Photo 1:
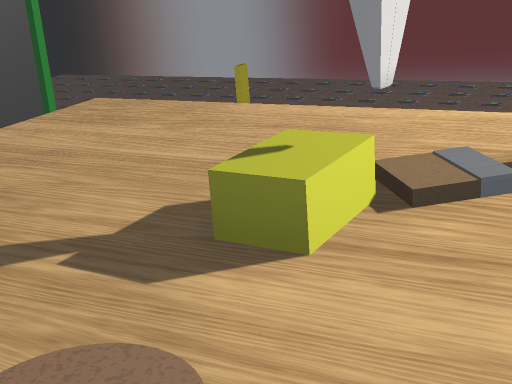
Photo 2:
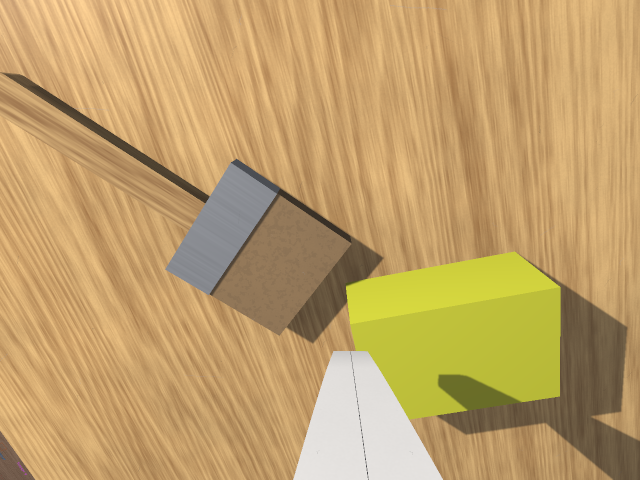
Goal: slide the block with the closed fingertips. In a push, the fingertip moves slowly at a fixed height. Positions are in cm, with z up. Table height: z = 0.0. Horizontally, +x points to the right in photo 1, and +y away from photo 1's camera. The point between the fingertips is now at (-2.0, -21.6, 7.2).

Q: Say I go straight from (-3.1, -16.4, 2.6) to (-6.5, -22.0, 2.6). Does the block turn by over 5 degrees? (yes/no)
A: no
